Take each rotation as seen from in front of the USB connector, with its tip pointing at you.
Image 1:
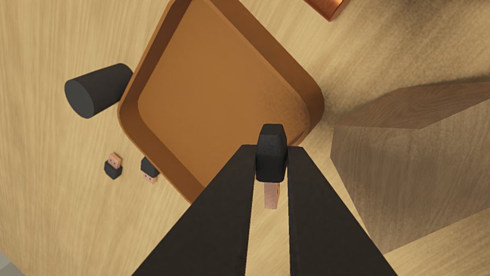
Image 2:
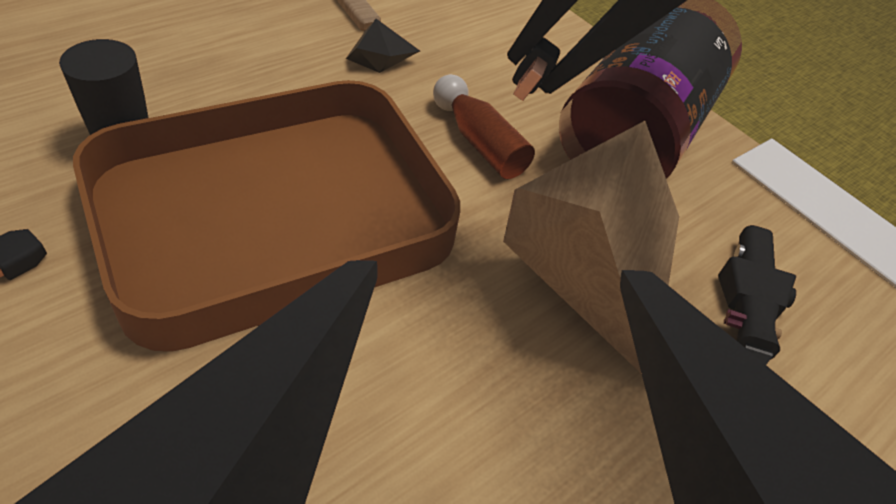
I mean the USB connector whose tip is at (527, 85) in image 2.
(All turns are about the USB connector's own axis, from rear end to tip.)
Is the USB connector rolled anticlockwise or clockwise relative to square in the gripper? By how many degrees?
Anticlockwise, 6.2°
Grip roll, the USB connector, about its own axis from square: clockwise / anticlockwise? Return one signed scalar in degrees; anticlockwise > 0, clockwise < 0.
6.2
